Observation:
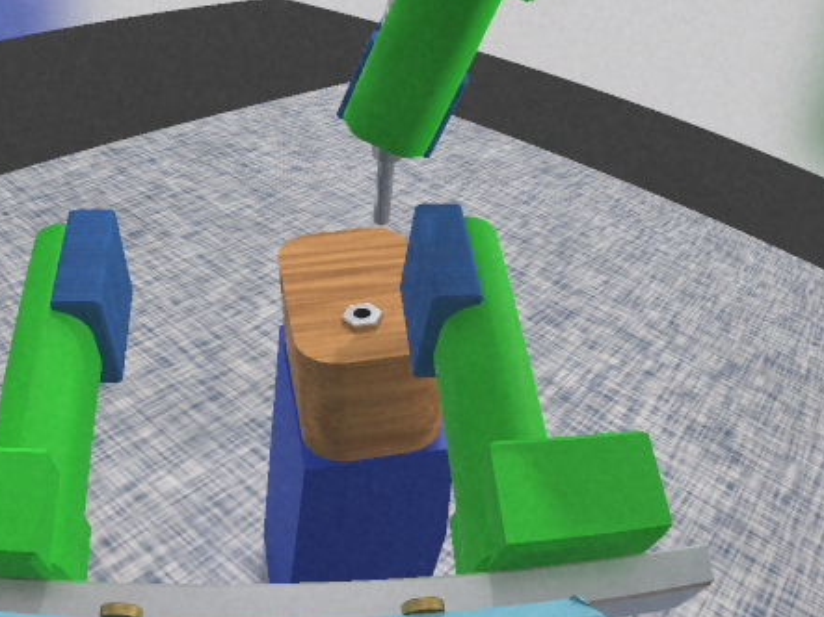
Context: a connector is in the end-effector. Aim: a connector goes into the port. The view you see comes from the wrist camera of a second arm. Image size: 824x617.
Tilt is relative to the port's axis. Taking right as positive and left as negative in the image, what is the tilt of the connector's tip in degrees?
-6°
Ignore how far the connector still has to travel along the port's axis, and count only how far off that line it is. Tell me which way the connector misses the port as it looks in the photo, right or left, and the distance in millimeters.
Right, 5.2 millimeters
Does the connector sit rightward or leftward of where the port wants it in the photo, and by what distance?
Rightward, 5.2 mm
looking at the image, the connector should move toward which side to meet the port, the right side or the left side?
the left side
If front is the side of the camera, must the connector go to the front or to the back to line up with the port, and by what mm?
To the front, 1.5 mm.
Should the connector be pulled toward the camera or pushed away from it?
pulled
